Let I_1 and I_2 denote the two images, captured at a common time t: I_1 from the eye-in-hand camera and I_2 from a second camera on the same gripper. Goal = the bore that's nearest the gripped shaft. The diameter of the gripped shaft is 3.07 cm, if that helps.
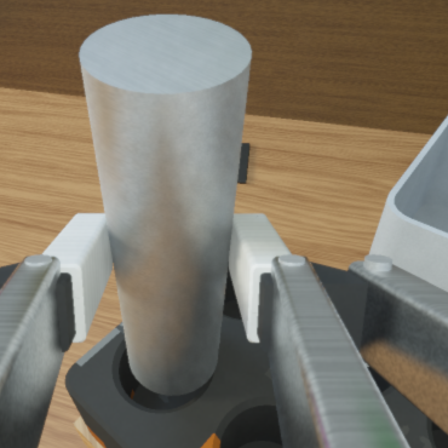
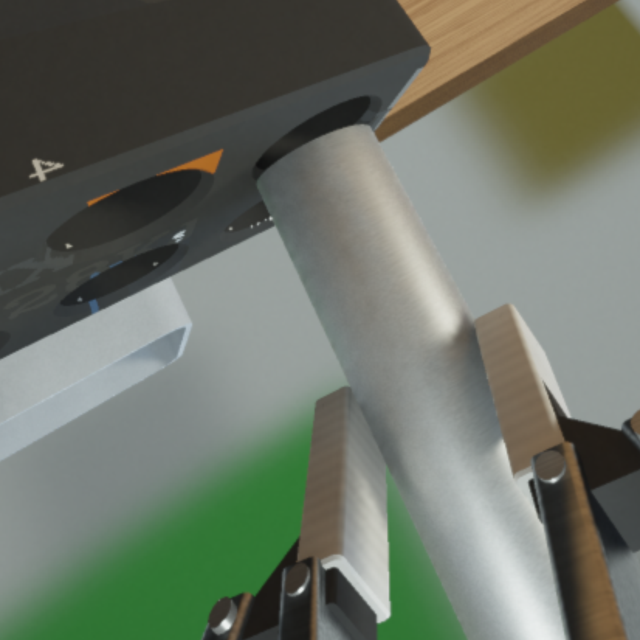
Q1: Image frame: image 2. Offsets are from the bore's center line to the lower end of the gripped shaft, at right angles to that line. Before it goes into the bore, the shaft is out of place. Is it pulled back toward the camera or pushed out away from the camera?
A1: Pushed out
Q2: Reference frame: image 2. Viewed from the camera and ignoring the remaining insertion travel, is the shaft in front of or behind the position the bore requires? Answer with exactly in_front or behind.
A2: behind
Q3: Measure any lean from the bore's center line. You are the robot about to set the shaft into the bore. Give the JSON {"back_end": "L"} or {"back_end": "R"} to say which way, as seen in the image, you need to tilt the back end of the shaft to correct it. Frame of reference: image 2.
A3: {"back_end": "R"}
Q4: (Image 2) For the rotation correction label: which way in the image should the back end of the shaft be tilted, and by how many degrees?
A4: Right, 4°
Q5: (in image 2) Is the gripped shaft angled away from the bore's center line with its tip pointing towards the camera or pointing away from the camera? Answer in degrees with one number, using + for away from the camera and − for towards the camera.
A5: -1
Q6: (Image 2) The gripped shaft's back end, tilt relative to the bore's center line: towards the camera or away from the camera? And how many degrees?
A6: Away, 1°
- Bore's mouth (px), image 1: (163, 362)
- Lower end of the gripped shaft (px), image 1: (173, 353)
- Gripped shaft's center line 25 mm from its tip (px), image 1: (172, 311)
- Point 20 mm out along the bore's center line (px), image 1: (157, 331)
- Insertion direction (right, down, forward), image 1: [0.07, 0.68, 0.73]
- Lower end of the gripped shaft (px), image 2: (314, 157)
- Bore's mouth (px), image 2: (318, 140)
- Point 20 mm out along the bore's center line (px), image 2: (362, 212)
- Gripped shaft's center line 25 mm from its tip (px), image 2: (362, 252)
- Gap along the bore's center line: 2.5 mm
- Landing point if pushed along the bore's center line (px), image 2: (309, 149)
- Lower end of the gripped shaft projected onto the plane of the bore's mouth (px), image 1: (173, 356)
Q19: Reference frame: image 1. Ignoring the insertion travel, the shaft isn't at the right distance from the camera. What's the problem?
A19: It's too far from the camera.
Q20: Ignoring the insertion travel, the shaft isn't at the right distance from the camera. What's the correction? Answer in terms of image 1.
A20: Bring it closer to the camera.
